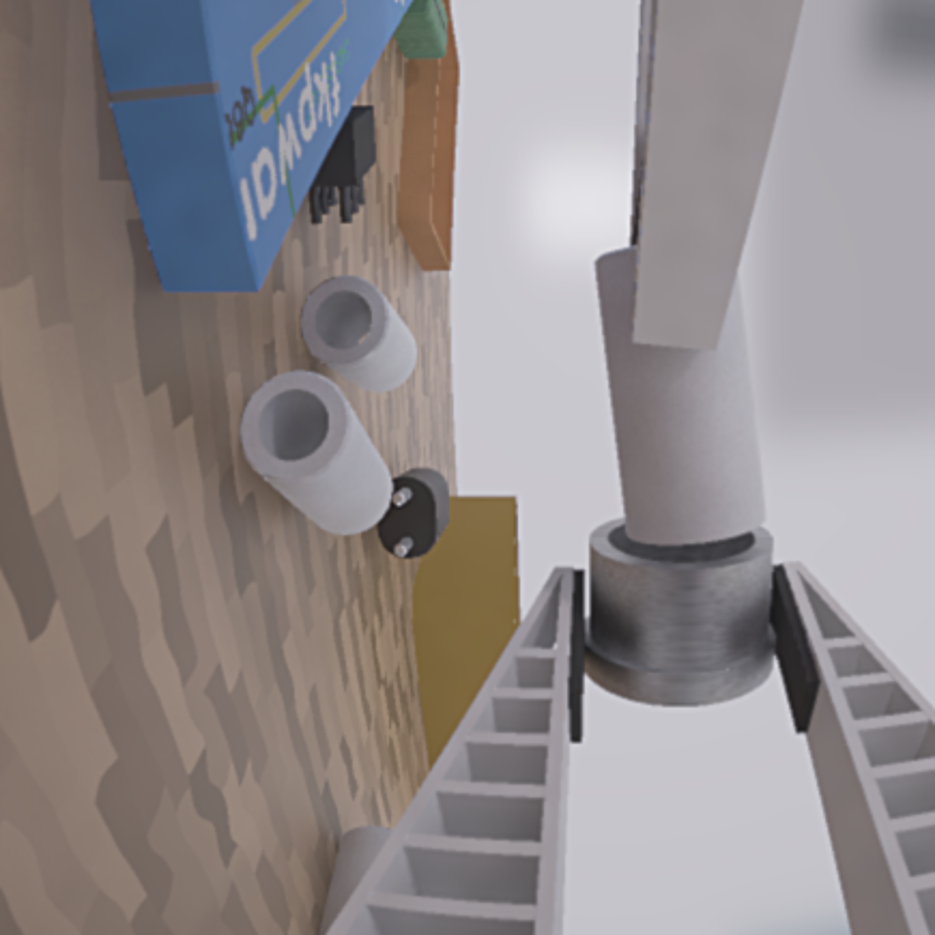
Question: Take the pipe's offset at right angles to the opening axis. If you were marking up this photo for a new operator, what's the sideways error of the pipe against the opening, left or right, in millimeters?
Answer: Right, 2.5 mm
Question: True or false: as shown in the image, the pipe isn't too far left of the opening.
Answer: True
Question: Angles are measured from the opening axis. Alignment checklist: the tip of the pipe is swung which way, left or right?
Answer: right
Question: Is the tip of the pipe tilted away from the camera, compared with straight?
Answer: No
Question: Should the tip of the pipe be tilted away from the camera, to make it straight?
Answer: Yes
